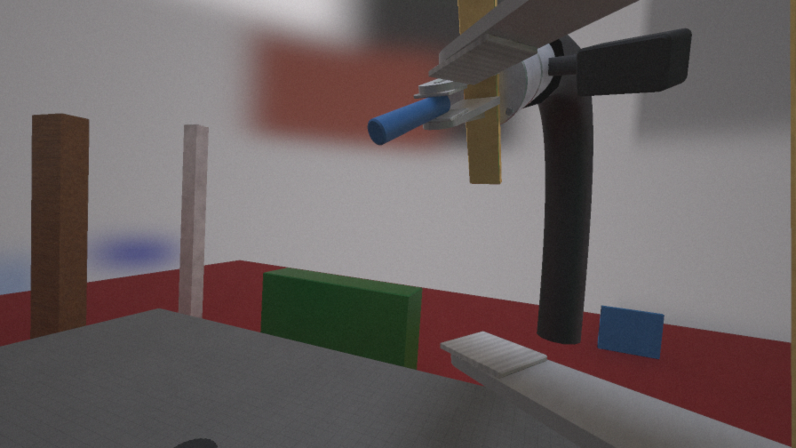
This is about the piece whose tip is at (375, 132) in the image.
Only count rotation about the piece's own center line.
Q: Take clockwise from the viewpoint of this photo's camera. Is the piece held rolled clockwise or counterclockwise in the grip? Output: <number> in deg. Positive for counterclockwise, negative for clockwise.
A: 16
